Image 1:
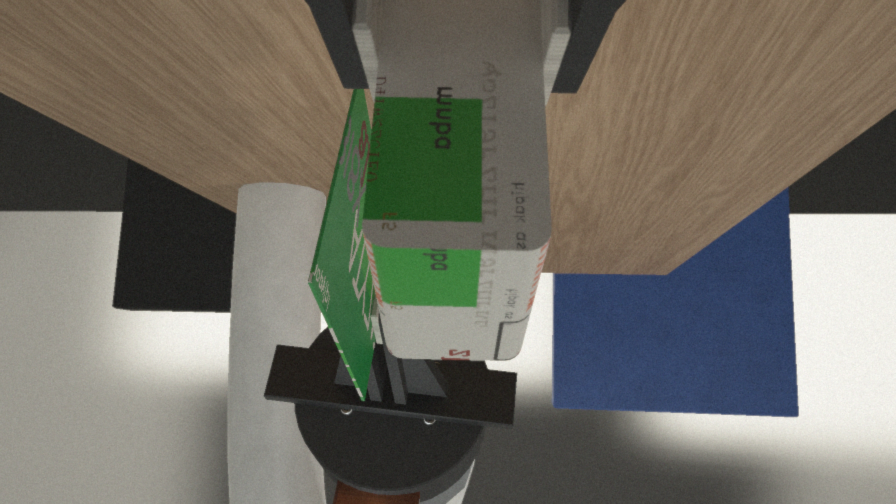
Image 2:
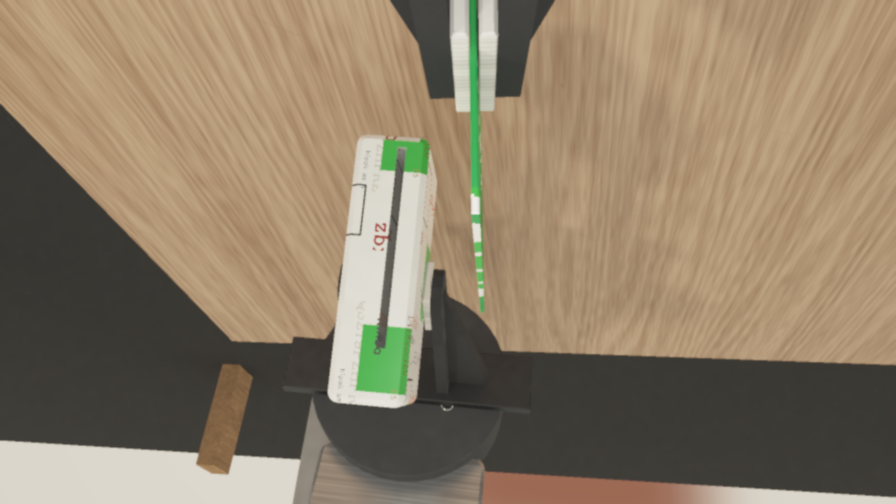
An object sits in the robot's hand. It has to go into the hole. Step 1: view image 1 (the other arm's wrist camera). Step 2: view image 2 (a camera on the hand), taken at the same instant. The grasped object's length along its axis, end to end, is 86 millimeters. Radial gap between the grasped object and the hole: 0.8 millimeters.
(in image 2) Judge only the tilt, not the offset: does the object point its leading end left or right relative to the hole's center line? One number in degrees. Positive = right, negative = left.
1
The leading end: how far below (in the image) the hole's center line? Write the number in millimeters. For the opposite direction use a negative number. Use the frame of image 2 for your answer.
-6.3
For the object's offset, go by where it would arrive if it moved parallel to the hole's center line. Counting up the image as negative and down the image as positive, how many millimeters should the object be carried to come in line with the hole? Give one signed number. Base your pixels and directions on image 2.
+6.3 mm
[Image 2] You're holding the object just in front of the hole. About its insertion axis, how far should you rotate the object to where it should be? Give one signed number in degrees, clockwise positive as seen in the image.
+5°
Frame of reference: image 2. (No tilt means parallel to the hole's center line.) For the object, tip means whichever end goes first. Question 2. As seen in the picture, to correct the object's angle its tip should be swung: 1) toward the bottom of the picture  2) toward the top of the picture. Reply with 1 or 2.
2
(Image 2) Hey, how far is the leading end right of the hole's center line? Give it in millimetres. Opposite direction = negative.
24.1
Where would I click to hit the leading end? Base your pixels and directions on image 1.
(336, 168)
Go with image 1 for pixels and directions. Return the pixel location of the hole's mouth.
(444, 137)
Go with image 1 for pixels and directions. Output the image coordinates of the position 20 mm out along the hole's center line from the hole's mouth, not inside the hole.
(444, 198)
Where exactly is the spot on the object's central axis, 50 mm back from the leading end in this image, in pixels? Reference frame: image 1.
(364, 270)
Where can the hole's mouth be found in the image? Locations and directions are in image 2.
(391, 245)
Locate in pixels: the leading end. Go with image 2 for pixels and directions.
(480, 200)
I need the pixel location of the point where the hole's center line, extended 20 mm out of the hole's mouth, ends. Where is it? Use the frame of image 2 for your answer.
(381, 228)
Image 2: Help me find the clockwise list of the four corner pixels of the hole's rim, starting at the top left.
(397, 146), (406, 147), (385, 348), (375, 347)
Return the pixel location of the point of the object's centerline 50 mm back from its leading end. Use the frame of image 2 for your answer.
(477, 116)
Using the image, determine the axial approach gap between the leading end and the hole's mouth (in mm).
22.0 mm
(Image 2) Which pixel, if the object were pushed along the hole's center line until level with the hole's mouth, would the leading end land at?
(480, 221)
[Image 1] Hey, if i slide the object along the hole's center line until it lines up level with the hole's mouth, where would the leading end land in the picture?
(319, 99)
